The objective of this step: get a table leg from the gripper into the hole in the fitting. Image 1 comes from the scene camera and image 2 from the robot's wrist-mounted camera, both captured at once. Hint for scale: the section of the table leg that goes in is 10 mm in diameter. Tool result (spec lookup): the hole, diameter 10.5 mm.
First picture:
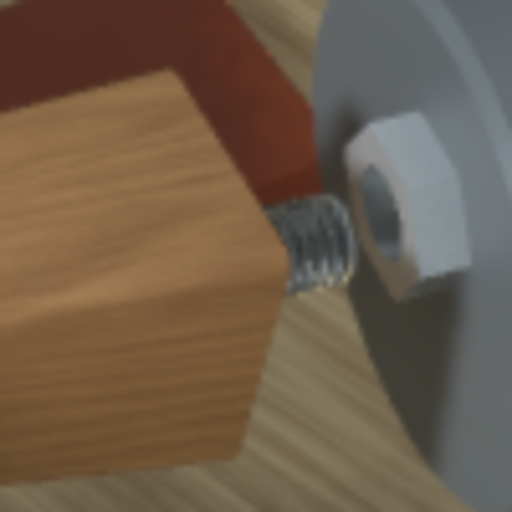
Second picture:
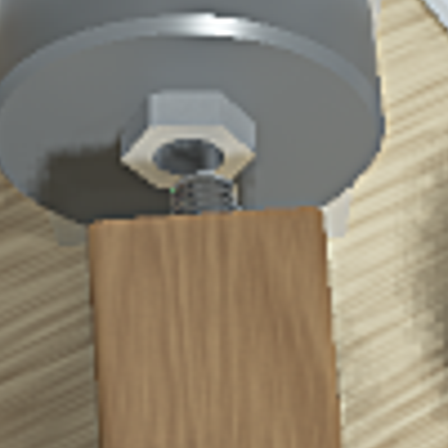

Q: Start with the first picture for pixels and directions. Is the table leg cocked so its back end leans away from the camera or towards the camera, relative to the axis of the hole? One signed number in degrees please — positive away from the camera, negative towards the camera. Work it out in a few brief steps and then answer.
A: If it were straight, the table leg would be seen about 72° from end-on
It's seen about 63° from end-on
Its back end leans 72 - 63 = 9° towards the camera, so its leading end points away from the camera
Final answer: -9
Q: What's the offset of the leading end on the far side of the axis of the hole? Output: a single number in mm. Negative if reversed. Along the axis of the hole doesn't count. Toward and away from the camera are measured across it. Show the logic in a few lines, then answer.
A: The first picture: leading end at (334, 239), hole at (382, 213)
The second picture: leading end at (203, 193), hole at (188, 157)
Let g be the gap along the axis, d the offset away from the first picture's camera, and s the offset downward in the first picture
s ≈ 1.4 mm
In the first picture it looks 5.4 mm out along the axis: 0.95 g + 0.32 d = 5.4
In the second picture it looks 2.0 mm across the axis (right is positive): -0.61 d + 0.79 s = 2.0
Solving: g = 6.2 mm, d = -1.5 mm
Final answer: -1.5
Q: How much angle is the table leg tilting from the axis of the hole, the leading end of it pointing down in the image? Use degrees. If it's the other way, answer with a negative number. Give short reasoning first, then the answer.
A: Leading end at (334, 239)
30 mm back along its center line: (74, 288)
If it were straight, that would be at (64, 310)
The difference has a component of 18.6 px up in the image
At about 9.83 px/mm, that's 18.6 / 9.83 = 1.9 mm
Its back end leans asin(1.9 / 30) = 4° that way, so its leading end points down in the image
Final answer: +4
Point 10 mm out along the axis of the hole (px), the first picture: (293, 236)
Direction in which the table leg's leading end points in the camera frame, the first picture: [0.92, -0.16, 0.36]
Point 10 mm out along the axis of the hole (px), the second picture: (189, 217)
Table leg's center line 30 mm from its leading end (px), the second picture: (216, 377)
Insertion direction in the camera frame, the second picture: [-0.03, -0.86, 0.51]
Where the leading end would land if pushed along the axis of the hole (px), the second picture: (202, 156)
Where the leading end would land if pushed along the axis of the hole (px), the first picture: (390, 224)
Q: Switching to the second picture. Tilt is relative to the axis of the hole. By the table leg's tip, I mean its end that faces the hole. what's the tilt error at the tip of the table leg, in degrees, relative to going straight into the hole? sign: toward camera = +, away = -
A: -9°
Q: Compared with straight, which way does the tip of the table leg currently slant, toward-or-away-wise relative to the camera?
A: Away from the camera
